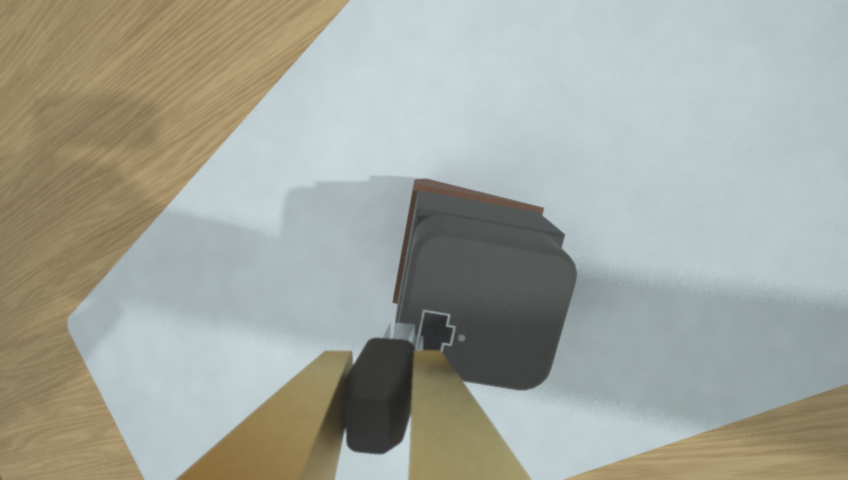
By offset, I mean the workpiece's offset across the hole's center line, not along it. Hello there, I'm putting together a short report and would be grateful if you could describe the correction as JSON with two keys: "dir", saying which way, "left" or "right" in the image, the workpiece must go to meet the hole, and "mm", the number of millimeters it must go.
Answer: {"dir": "right", "mm": 8}
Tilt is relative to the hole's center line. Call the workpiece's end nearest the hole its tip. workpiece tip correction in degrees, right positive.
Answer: -8
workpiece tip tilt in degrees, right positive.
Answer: 8
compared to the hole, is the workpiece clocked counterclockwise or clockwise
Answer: counterclockwise
